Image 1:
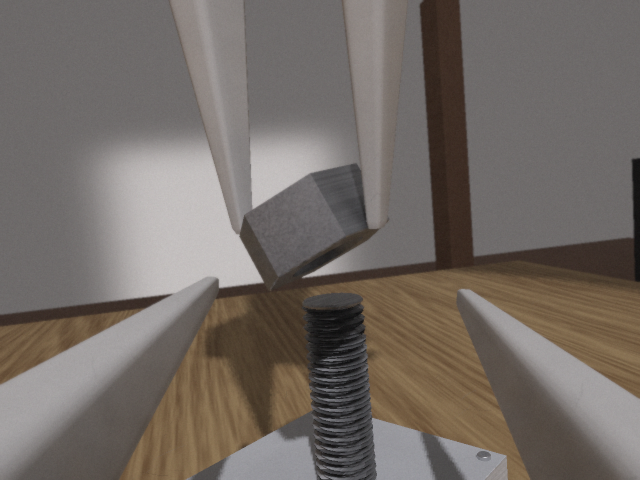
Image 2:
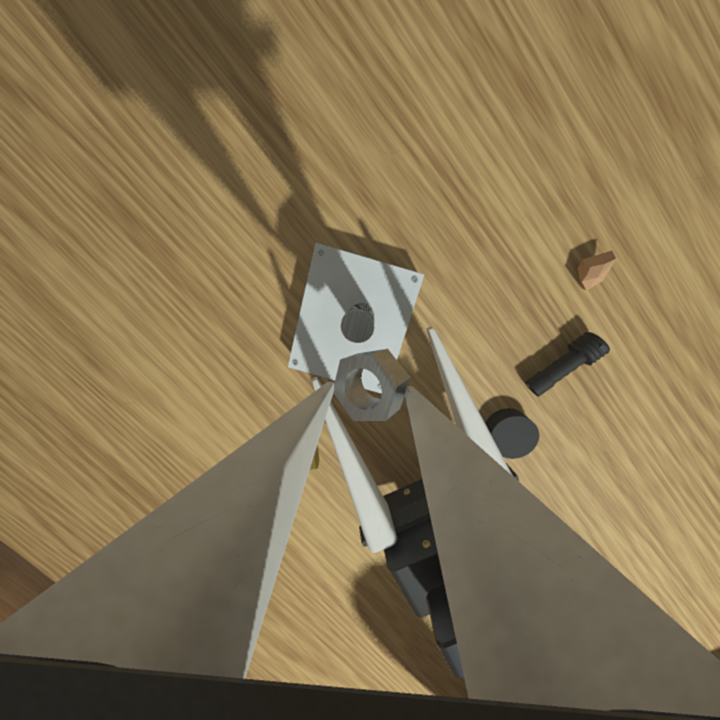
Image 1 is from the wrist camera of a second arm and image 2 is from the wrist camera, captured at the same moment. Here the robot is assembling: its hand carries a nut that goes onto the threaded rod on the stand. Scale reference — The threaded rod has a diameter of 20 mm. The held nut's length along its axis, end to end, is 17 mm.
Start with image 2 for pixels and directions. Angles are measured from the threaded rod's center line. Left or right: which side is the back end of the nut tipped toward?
Left
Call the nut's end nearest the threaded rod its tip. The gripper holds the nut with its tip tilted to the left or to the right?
The tip is tilted to the right.
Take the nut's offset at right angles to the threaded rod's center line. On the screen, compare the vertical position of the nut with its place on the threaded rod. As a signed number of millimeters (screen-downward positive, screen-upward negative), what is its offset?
+26.1 mm
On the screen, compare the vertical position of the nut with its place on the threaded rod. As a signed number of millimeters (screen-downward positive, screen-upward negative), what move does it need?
-26.1 mm
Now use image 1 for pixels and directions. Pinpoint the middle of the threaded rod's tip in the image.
(332, 298)
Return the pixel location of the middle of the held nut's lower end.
(327, 256)
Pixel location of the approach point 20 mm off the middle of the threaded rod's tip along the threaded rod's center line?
(327, 235)
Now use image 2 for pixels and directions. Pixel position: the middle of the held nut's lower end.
(378, 380)
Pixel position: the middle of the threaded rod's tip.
(357, 326)
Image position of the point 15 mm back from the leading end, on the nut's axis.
(364, 388)
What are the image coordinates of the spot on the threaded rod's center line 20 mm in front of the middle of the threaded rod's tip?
(355, 332)
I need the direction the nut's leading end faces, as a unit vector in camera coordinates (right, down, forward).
[0.51, -0.20, 0.84]
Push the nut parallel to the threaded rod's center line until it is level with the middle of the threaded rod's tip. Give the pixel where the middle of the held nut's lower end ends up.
(378, 371)
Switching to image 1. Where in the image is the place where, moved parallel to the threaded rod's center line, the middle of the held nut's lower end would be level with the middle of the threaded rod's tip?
(333, 321)
